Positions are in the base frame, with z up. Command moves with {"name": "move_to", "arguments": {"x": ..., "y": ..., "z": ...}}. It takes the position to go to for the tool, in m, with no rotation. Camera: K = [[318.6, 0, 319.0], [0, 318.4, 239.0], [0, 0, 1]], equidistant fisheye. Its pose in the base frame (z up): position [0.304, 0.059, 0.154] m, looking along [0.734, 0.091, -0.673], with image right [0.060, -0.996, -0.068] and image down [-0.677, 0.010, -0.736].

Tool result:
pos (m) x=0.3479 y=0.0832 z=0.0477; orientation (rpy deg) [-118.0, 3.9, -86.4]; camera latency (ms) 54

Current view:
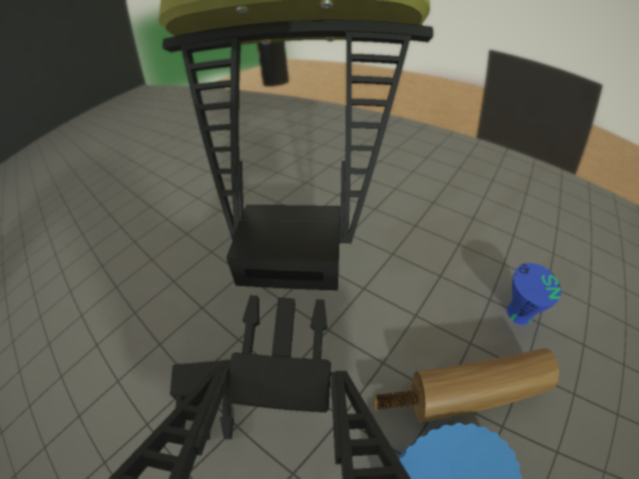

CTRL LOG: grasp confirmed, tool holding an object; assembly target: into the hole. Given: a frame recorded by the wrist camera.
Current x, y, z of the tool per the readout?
x=0.3479 y=0.0832 z=0.0477
